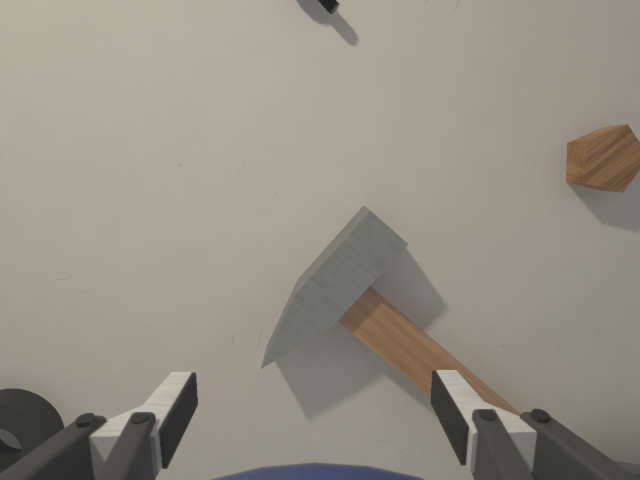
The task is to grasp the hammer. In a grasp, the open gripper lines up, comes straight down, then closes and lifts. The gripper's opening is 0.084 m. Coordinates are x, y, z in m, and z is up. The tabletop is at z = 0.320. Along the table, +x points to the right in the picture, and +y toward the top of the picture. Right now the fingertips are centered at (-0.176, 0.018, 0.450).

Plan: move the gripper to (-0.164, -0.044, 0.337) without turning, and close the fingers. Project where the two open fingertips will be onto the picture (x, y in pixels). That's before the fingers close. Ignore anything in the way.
(271, 376) and (395, 375)

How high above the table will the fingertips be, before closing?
0.017 m

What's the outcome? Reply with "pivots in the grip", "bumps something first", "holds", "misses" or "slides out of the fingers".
bumps something first

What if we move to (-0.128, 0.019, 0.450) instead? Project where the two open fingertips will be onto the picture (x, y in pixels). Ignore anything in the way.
(331, 385) and (562, 383)

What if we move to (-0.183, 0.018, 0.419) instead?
(203, 348) and (395, 346)

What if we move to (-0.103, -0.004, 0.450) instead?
(399, 440) and (622, 438)
